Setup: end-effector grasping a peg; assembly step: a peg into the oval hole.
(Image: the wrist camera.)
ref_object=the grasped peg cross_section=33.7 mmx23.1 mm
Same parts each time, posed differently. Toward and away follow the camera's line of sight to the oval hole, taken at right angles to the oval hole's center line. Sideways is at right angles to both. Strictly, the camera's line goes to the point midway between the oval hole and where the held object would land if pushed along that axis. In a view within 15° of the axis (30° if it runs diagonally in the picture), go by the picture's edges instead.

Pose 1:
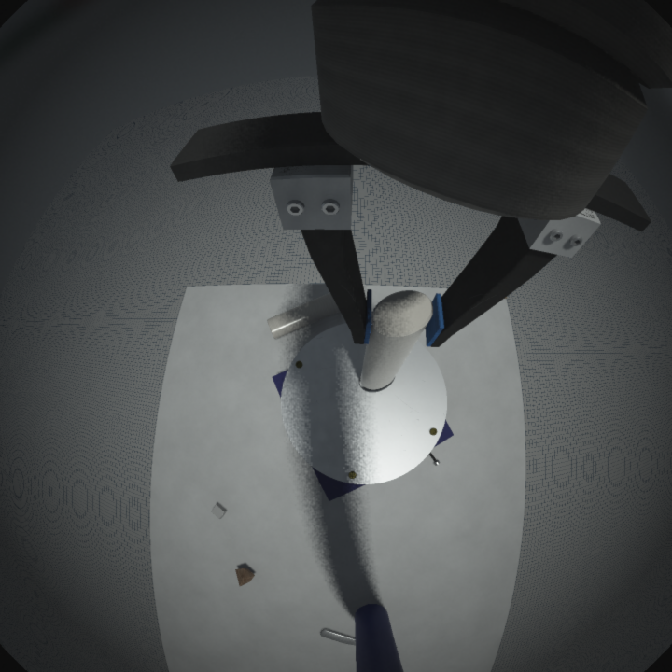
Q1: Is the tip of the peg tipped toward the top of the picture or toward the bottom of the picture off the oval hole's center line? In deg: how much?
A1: 0°
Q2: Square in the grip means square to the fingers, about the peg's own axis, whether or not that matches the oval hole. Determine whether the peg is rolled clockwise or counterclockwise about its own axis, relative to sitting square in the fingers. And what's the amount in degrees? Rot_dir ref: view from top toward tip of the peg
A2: counterclockwise, 29°
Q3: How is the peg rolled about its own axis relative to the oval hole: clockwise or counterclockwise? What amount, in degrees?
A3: 0°
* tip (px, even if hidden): [378, 375]
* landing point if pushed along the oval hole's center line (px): [377, 377]
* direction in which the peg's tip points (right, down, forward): [0.04, 0.38, 0.92]

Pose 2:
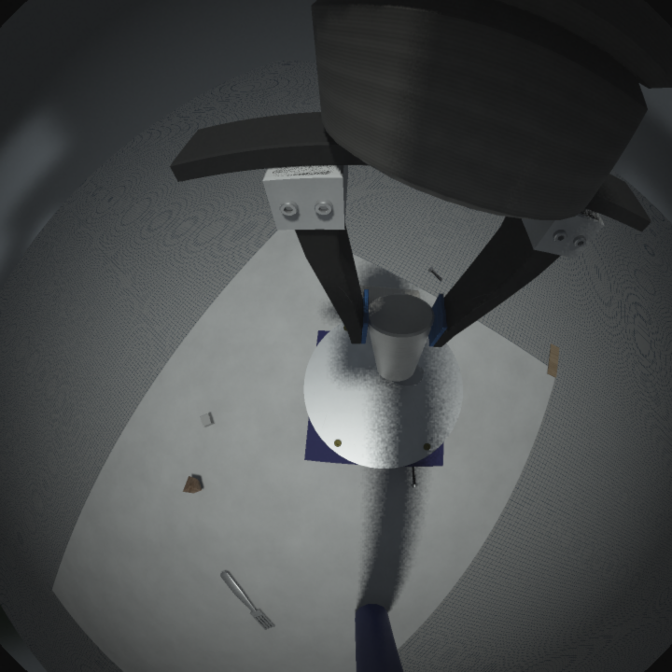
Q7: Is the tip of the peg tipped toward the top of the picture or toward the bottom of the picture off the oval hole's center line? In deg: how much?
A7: up, 3°
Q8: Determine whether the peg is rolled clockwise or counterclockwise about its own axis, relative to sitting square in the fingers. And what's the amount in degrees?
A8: clockwise, 4°
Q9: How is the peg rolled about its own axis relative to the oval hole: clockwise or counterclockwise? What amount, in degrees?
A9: clockwise, 3°
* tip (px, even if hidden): [395, 368]
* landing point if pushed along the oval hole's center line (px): [393, 372]
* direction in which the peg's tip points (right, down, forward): [0.18, 0.32, 0.93]

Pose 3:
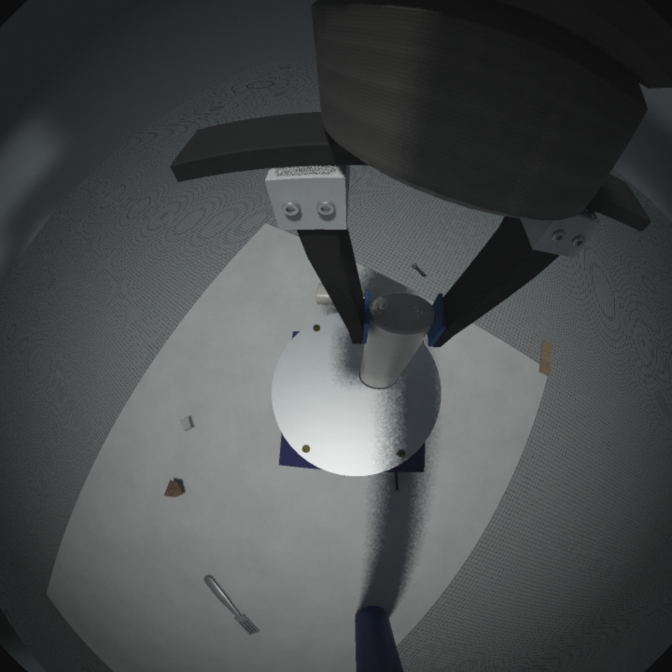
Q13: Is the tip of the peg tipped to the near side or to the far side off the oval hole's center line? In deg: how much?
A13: 0°
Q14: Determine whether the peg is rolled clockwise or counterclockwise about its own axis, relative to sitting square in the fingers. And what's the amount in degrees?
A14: 0°
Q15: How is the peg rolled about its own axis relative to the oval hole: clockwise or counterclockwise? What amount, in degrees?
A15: 0°
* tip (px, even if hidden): [378, 375]
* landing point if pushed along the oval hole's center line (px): [378, 375]
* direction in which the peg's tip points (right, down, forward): [0.05, 0.38, 0.93]

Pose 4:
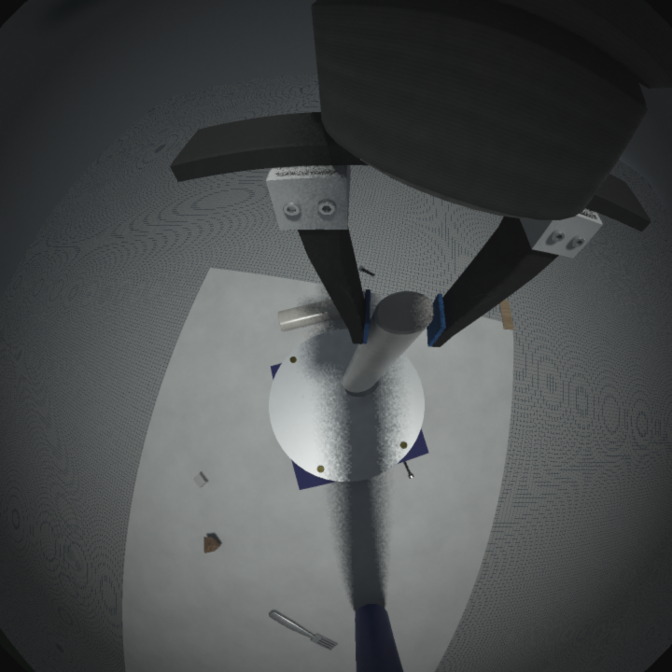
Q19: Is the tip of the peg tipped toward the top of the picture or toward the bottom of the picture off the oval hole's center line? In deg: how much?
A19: down, 2°
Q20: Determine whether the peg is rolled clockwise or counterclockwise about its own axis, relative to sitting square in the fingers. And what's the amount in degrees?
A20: counterclockwise, 26°
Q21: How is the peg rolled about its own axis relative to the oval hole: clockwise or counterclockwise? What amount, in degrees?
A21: counterclockwise, 7°
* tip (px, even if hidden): [359, 379]
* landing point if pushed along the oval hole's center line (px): [358, 385]
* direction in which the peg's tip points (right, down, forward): [-0.11, 0.40, 0.91]

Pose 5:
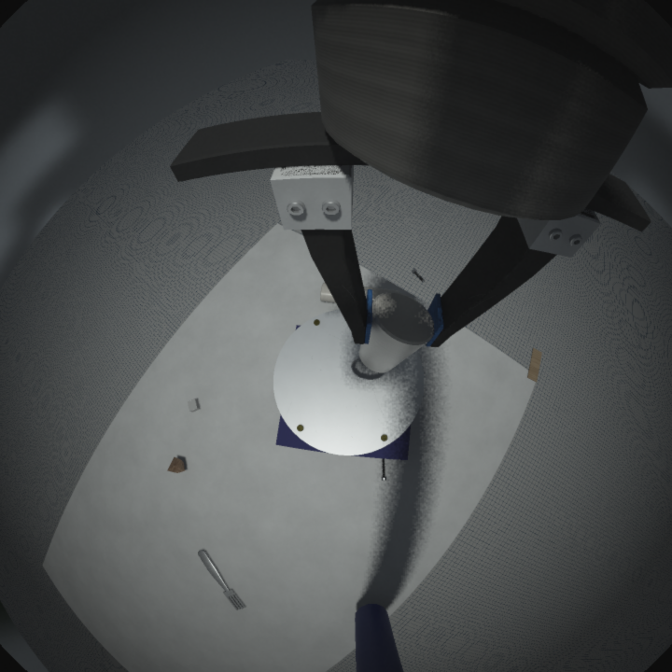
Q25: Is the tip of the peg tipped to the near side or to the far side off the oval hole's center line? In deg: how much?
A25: far side, 8°
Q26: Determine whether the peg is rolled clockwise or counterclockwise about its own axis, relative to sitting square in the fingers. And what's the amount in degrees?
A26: clockwise, 32°
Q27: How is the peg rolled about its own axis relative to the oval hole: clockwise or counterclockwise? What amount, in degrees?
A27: clockwise, 28°
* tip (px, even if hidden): [375, 358]
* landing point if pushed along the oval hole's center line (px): [373, 367]
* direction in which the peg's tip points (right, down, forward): [0.03, 0.23, 0.97]

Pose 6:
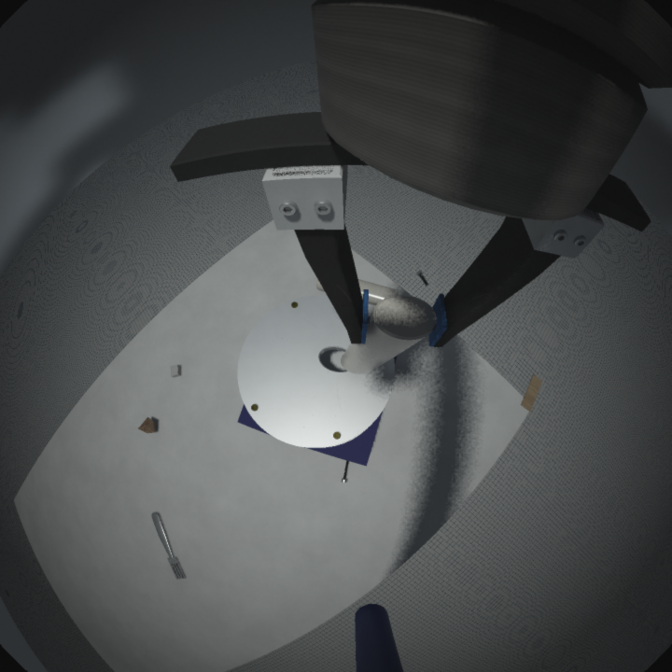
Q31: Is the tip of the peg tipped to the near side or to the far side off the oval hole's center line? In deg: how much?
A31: far side, 7°
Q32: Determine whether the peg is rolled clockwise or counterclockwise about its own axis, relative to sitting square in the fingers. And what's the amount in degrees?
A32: counterclockwise, 4°
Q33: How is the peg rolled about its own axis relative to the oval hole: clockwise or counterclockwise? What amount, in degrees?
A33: counterclockwise, 18°
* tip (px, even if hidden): [359, 361]
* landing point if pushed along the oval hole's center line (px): [358, 365]
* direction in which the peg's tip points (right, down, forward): [-0.11, 0.26, 0.96]

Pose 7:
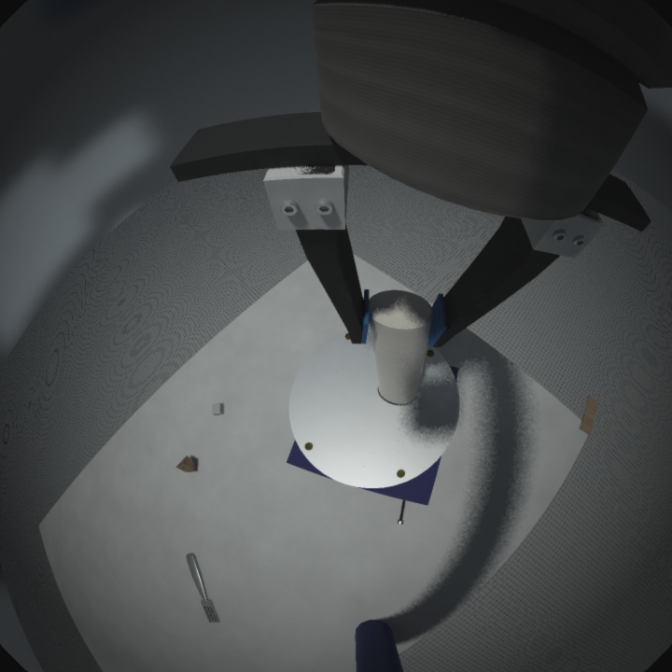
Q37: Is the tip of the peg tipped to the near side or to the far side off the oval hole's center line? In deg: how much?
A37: 0°
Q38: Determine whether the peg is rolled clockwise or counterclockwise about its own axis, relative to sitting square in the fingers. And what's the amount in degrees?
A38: clockwise, 15°
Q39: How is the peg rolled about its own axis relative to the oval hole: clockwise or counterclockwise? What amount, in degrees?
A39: 0°
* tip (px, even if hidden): [397, 391]
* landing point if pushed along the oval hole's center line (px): [397, 391]
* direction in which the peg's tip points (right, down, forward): [0.18, 0.50, 0.85]

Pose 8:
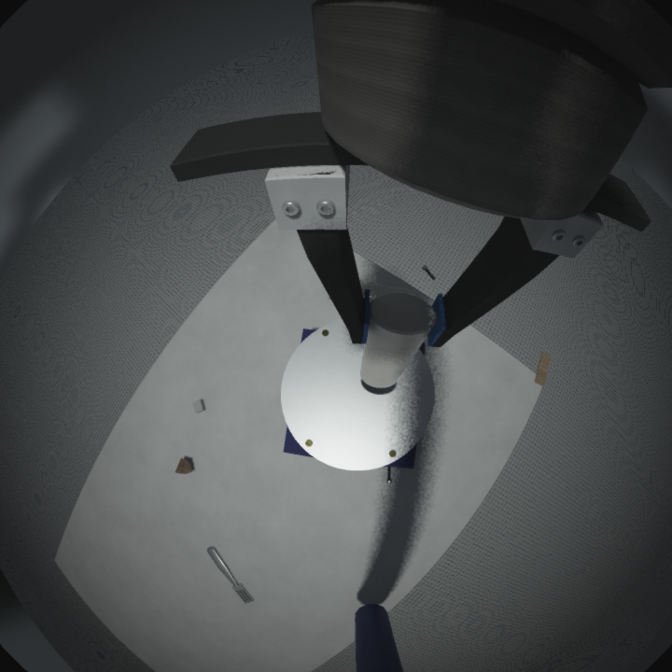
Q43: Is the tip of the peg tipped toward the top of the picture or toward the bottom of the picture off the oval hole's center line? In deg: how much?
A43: down, 5°
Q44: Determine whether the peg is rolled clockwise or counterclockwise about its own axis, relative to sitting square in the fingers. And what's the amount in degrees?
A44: clockwise, 6°
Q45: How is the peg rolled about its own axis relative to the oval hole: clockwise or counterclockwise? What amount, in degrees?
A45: clockwise, 2°
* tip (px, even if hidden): [378, 375]
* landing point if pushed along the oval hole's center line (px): [376, 379]
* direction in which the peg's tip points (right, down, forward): [0.05, 0.38, 0.93]
